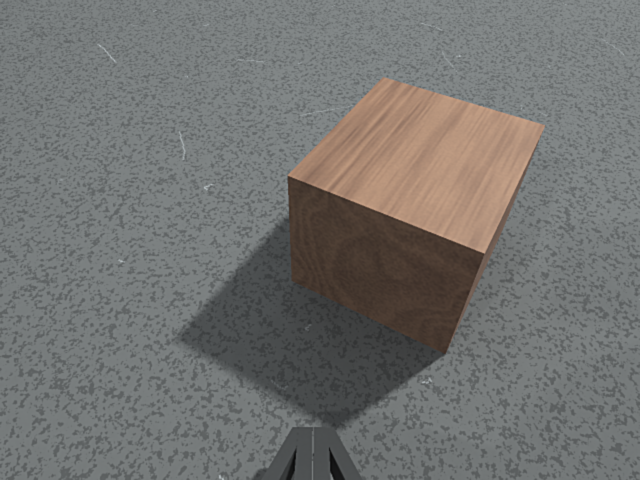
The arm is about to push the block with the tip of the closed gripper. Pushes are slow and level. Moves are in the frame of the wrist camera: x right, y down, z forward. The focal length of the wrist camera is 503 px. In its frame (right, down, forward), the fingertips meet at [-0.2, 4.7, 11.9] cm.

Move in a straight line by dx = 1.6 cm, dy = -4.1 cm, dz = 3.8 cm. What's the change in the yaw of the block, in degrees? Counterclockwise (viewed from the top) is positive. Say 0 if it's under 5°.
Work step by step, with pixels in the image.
The push goes from [313, 436] to [364, 257].
In the image, it goes mostly up.
The center of mass is at [412, 206]. Projected to the push's height, it's at [406, 234].
The push's line passes left of the center of mass.
Pushing up, left of the center of mass, turns it clockwise.
Answer: -8

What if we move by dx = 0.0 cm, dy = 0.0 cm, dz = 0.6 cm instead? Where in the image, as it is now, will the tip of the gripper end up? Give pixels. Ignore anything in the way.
[313, 426]

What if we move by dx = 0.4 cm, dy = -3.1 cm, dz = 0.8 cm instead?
[328, 302]

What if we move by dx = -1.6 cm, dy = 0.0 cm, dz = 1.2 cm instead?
[254, 417]

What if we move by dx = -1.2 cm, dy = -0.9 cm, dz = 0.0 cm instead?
[262, 398]
